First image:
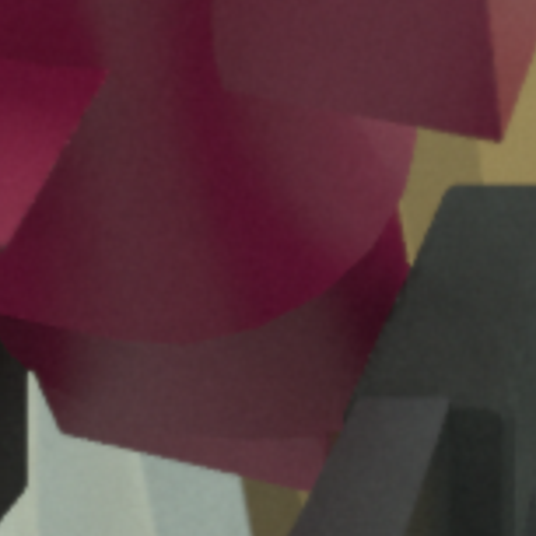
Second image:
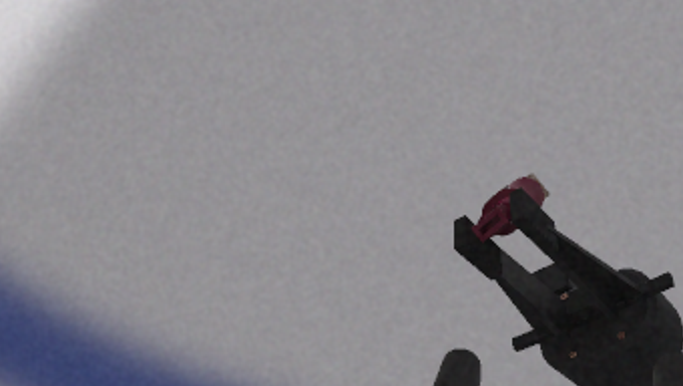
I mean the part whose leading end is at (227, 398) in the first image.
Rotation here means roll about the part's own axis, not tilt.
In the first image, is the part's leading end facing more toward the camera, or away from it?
away
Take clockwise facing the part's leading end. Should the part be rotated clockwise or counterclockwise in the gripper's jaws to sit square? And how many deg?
clockwise, 12.6°
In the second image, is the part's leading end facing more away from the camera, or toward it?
toward
